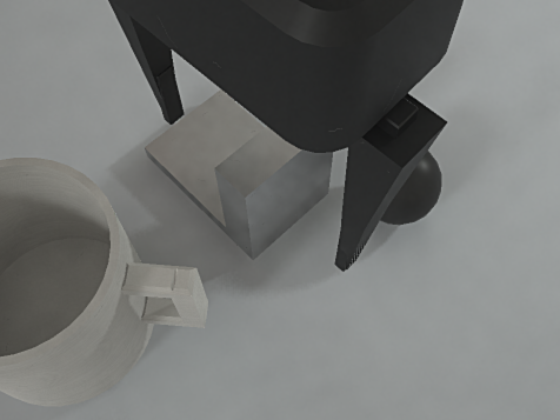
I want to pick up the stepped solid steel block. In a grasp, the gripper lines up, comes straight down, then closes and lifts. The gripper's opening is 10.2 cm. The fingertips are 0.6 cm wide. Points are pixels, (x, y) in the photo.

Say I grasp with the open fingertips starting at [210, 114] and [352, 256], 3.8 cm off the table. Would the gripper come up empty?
No
